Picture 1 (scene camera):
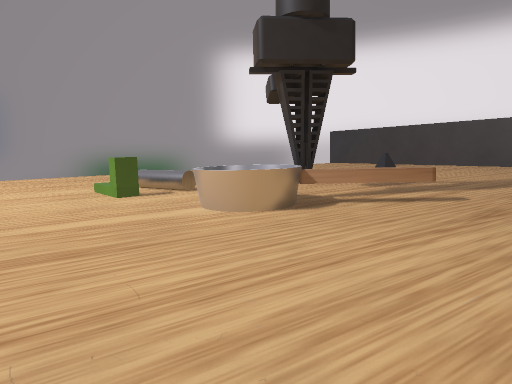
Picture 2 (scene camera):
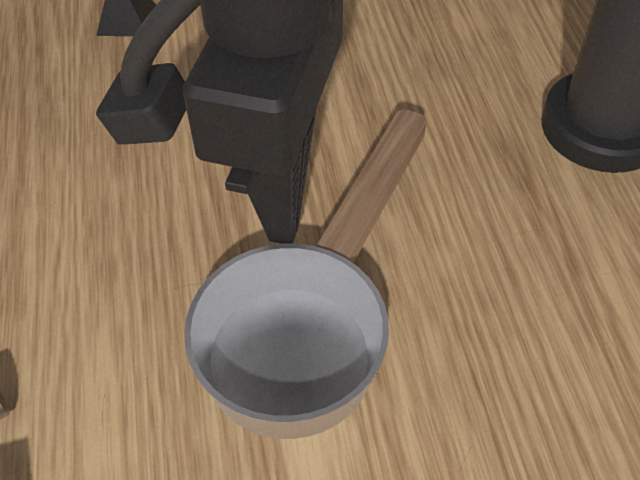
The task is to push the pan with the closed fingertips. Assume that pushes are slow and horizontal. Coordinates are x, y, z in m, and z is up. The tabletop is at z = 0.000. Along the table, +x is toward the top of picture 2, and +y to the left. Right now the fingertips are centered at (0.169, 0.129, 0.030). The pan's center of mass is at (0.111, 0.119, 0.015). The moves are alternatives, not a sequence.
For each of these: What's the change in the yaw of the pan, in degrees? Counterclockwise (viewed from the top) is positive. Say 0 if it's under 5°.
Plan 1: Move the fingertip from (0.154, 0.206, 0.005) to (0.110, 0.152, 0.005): 20
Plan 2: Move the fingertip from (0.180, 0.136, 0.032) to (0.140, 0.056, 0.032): -46
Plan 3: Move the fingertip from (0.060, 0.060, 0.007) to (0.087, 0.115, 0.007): -10
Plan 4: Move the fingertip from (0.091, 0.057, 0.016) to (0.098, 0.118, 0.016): -19
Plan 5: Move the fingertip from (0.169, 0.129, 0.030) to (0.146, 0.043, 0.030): -46
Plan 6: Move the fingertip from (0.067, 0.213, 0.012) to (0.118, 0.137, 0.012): -21
